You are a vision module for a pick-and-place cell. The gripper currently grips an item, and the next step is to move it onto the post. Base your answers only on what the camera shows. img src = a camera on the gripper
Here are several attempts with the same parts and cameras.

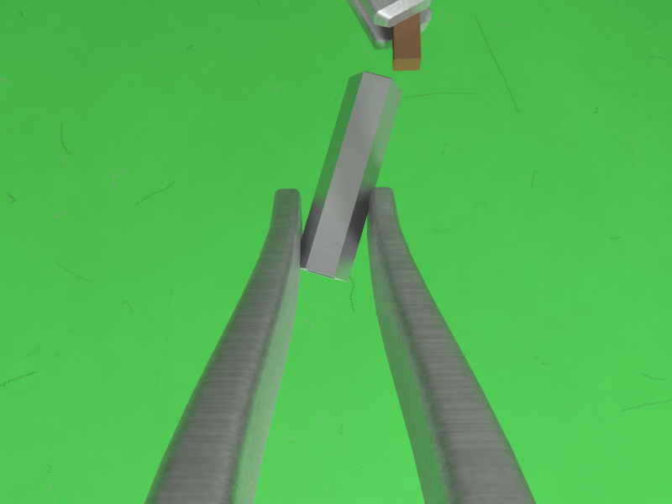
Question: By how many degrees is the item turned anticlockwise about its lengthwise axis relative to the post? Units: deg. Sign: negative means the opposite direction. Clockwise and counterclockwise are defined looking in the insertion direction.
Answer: -4

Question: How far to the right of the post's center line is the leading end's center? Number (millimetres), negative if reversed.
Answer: -7.2

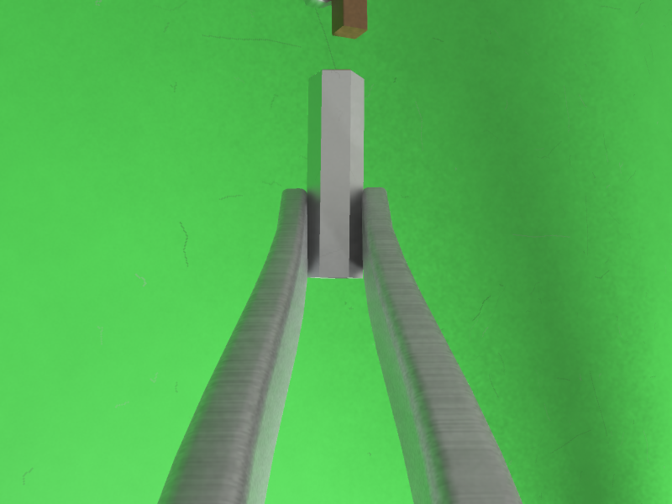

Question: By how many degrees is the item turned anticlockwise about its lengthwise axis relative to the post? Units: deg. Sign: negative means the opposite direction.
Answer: 26

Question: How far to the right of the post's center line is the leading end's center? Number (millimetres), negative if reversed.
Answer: -3.2

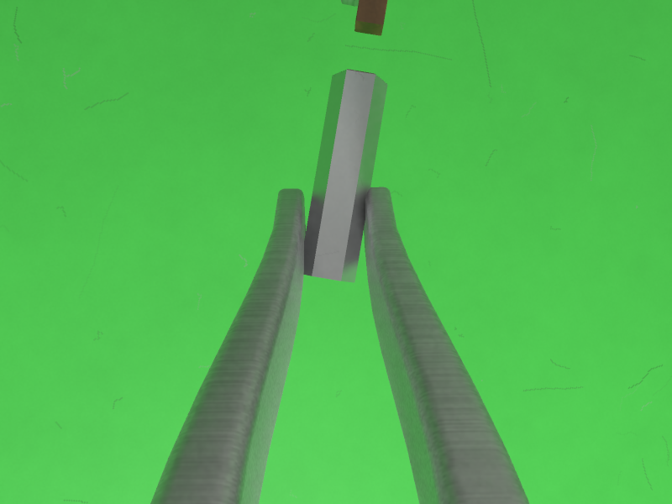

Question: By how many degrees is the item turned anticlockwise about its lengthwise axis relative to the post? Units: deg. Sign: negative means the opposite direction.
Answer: 0

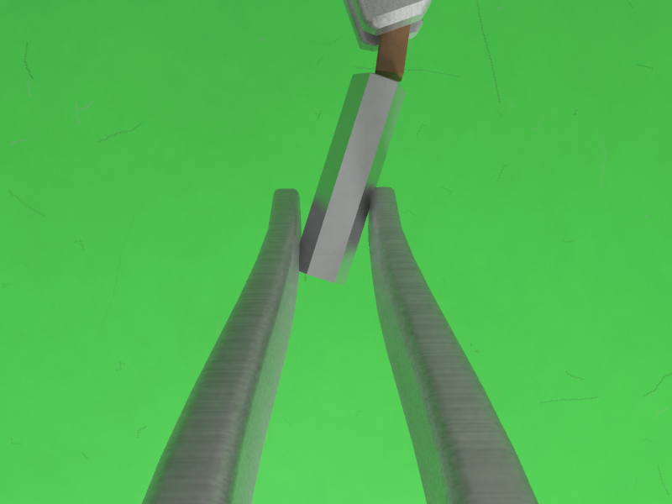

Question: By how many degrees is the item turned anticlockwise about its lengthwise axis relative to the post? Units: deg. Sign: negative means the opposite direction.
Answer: -7

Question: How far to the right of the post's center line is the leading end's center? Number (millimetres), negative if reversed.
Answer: -1.7

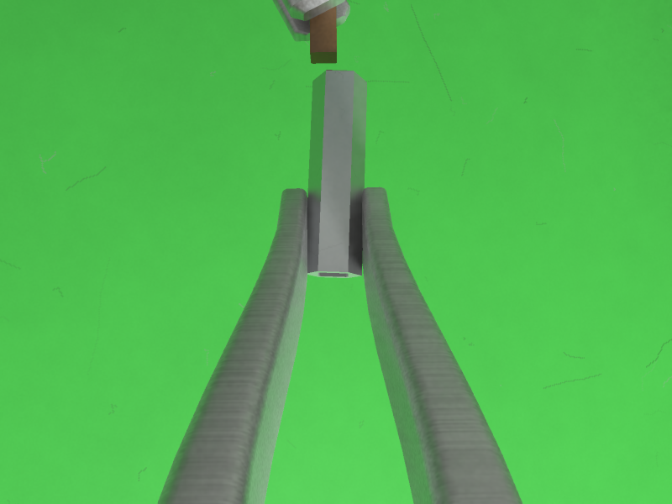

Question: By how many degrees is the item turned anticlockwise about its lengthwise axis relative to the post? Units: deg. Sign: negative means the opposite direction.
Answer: 0

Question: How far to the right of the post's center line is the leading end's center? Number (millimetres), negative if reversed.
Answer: 3.8

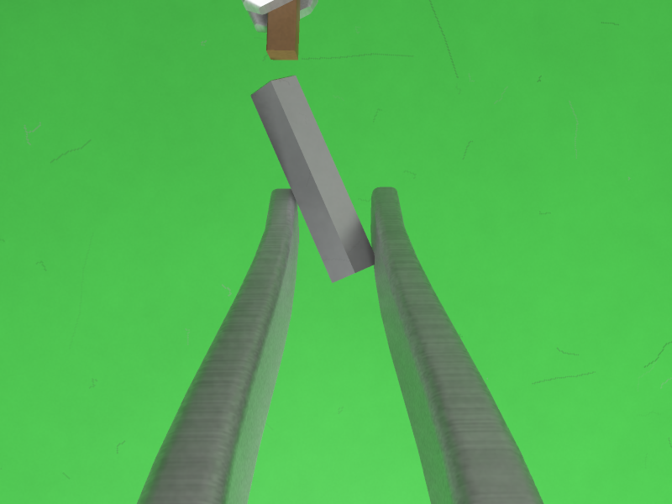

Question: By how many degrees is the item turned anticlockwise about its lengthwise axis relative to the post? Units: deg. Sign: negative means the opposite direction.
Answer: -31

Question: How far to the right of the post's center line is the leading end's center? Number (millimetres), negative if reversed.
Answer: -1.5

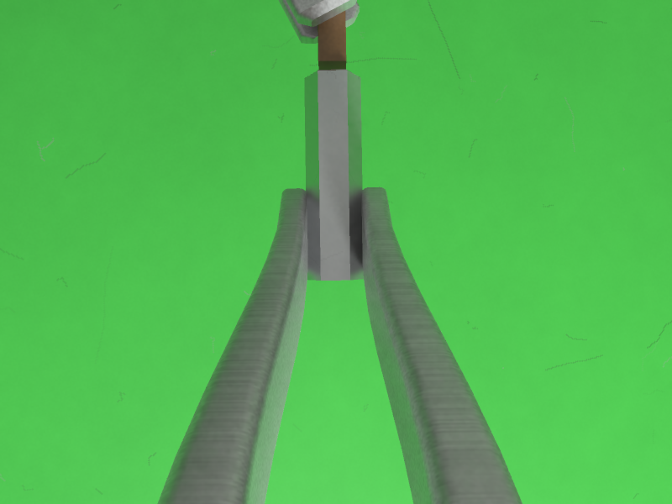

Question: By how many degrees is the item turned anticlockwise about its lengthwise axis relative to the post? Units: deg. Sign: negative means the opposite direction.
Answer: 0

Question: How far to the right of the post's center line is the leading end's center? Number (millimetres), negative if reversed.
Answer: 0.0

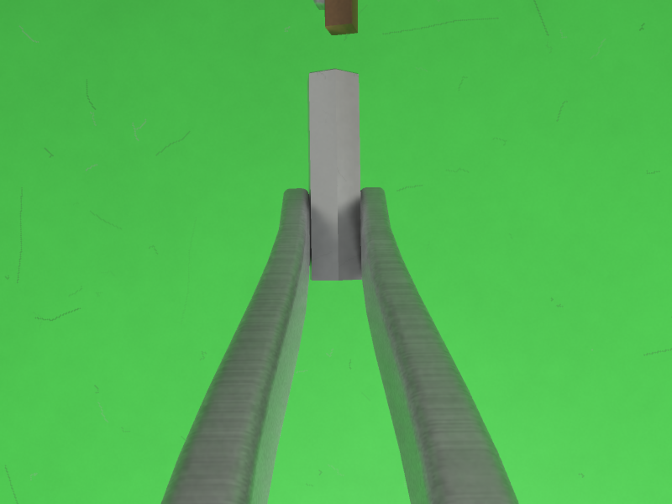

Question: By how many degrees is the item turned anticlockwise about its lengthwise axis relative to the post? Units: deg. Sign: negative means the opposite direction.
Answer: 9

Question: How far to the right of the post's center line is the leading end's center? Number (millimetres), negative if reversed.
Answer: -2.2
